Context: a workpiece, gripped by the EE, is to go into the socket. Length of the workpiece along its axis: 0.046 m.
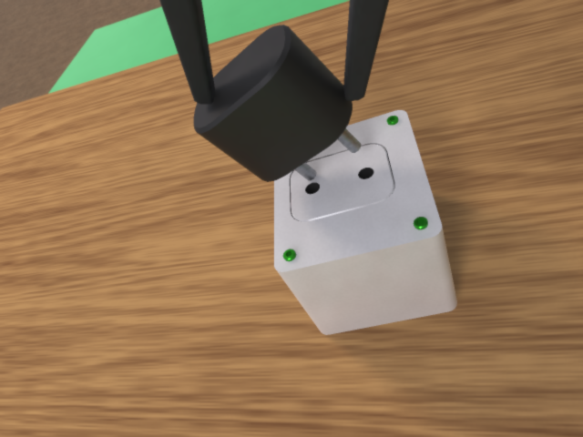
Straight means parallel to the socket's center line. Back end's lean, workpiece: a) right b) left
b
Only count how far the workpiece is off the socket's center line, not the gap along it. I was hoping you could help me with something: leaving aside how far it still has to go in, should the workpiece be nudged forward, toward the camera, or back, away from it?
forward
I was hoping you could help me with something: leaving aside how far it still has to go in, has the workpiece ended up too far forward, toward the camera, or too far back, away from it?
back
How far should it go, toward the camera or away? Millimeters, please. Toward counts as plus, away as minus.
+5 mm
